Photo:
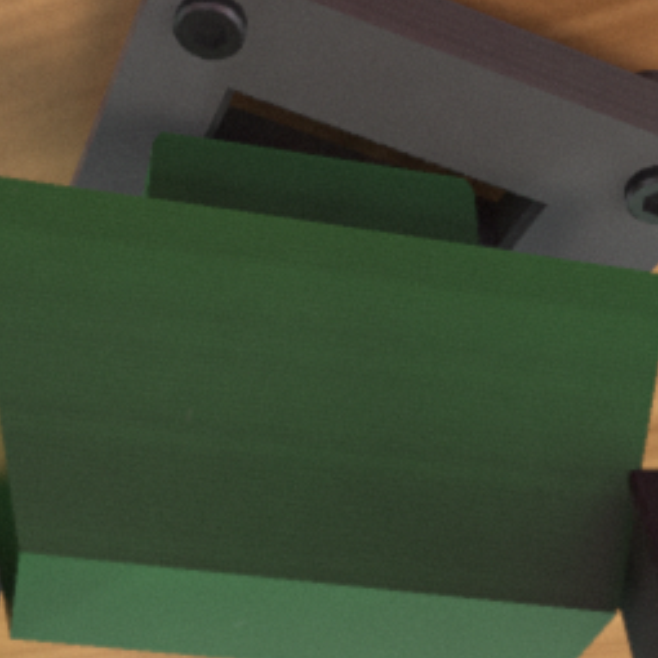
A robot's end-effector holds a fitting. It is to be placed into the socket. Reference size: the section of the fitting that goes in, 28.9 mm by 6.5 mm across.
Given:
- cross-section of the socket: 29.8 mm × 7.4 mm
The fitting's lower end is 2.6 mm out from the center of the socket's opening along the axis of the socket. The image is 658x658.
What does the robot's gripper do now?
Tilt the fitting's back end 5° left, pivoting on its tip. Roll it 9° clockwise, as seen from its back end. Move the fitting 6 mm right and 2 mm away from the camera. Then guide it straight in.

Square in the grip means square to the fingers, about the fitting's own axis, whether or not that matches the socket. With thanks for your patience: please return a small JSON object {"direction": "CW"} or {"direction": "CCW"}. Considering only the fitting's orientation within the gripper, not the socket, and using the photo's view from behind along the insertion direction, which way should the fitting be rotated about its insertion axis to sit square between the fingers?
{"direction": "CCW"}

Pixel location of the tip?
[308, 179]

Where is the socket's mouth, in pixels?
[371, 180]

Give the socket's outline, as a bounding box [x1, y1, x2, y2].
[207, 97, 534, 255]

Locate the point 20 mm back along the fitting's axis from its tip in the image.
[308, 357]

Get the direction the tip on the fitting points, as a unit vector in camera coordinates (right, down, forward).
[0.00, -0.80, 0.59]

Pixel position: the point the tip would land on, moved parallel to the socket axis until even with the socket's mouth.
[311, 159]
